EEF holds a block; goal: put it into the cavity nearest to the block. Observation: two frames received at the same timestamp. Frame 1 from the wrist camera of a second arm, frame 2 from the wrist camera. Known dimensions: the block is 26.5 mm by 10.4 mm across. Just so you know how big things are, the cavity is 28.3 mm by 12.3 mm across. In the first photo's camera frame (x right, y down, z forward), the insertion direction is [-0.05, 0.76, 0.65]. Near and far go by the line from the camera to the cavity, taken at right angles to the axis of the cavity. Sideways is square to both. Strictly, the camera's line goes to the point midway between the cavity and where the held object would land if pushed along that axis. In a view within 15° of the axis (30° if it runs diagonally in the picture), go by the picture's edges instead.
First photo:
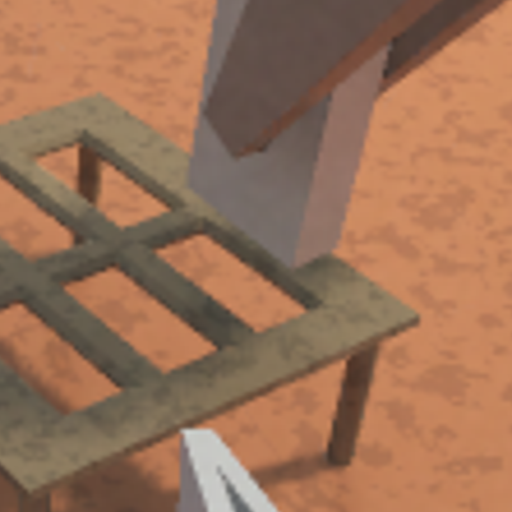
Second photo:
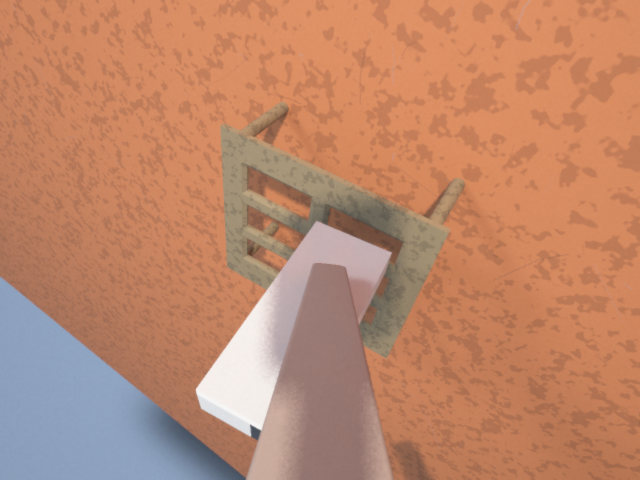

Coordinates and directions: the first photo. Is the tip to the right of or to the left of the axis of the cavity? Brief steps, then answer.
Tip at (259, 219), cavity at (230, 273)
Gap along the axis ≈ 9.3 mm
Pushed straight in, it lands at (251, 265)
Its miss has a component of 19.3 px right
Scale that way ≈ 5.89 px/mm
Offset = 19.3 / 5.89 = 3.3 mm
Answer: right
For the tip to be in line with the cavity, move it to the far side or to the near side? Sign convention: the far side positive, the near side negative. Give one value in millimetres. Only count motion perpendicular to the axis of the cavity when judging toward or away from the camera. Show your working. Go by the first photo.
The first photo: tip at (259, 219), cavity at (230, 273)
The second photo: tip at (351, 245), cavity at (361, 238)
Let g be the gap along the axis, d the offset away from the first photo's camera, and s the offset to the right in the first photo
s ≈ 3.3 mm
In the first photo it looks 9.5 mm out along the axis: 0.83 g + 0.56 d = 9.5
In the second photo it looks 3.8 mm out along the axis: 0.74 g - 0.36 d - 0.57 s = 3.8
Solving: g = 9.3 mm, d = 3.2 mm
Answer: -3.2
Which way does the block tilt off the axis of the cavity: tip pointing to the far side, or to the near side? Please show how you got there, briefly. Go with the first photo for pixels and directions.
If it were straight, the block would be seen about 58° from end-on
It's seen about 53° from end-on
Its tail end leans 58 - 53 = 5° to the near side, so its tip points to the far side
Answer: far side
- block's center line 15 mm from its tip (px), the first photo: (275, 145)
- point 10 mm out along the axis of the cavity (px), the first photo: (238, 223)
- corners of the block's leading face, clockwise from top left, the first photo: (190, 189), (229, 172), (331, 250), (291, 269)
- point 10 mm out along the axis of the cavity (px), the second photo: (348, 255)
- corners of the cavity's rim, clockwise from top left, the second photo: (328, 208), (402, 244), (393, 267), (324, 232)
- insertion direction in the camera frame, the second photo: [0.50, -0.59, 0.63]
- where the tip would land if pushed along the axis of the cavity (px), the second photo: (364, 229)
